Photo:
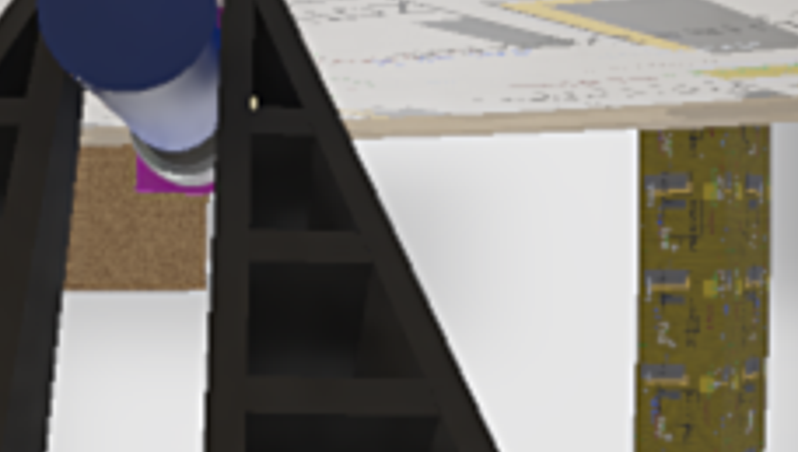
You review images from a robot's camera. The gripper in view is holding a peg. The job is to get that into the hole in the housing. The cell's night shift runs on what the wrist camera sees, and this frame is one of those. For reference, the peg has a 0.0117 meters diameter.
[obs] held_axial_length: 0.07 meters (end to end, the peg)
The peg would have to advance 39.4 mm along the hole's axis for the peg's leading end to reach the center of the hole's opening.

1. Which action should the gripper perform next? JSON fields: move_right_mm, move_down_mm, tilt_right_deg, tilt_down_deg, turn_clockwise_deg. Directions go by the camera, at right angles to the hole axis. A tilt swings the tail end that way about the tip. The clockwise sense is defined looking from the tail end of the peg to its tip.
{"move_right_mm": -0.2, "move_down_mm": -0.1, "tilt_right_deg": 0, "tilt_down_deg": 0, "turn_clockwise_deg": 0}
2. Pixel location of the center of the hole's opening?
(184, 123)
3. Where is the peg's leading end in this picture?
(173, 99)
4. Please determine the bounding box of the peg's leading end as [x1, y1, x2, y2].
[123, 49, 224, 150]
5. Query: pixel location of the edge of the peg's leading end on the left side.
(122, 99)
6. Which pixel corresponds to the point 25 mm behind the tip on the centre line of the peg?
(162, 76)
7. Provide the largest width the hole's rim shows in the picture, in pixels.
86
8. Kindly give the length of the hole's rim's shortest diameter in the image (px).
85
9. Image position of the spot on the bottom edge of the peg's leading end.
(173, 150)
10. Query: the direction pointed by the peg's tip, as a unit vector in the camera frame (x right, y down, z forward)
[-0.01, 0.18, 0.98]
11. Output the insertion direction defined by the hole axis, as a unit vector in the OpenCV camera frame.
[-0.01, 0.18, 0.98]
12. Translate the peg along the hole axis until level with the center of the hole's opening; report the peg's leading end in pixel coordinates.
(185, 123)
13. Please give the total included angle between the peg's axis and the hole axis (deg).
0
